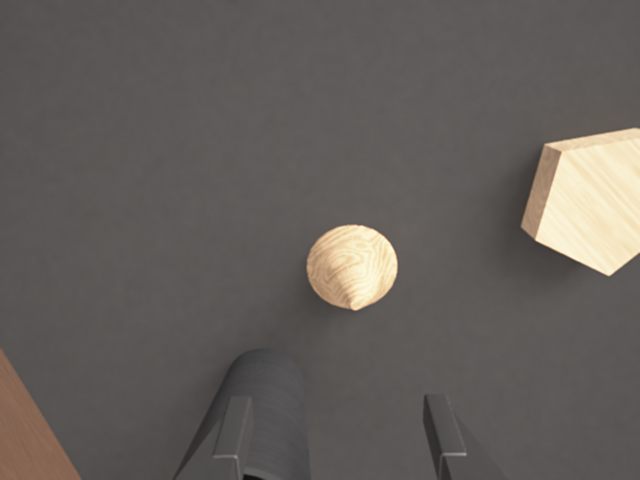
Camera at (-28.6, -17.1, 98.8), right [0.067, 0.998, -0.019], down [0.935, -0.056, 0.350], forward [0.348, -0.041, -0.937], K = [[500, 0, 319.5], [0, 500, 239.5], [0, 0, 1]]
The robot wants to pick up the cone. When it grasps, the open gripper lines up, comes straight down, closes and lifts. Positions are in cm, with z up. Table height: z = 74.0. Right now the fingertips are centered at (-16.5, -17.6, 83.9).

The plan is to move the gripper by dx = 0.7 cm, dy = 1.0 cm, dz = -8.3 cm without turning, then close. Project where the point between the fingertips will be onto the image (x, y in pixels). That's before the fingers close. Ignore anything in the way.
(354, 314)

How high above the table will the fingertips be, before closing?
1.6 cm

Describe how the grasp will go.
A finger catches its edge, and pushes it aside.
